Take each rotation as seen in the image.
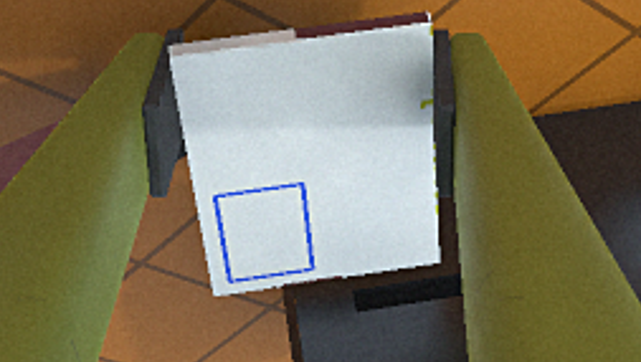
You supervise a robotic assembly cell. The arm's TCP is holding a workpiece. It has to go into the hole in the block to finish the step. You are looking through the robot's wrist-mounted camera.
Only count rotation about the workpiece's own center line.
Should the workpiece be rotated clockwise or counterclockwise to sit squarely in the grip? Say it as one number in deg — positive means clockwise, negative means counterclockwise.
9

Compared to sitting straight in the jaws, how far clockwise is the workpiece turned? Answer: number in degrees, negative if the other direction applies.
-9

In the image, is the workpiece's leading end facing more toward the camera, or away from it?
Away
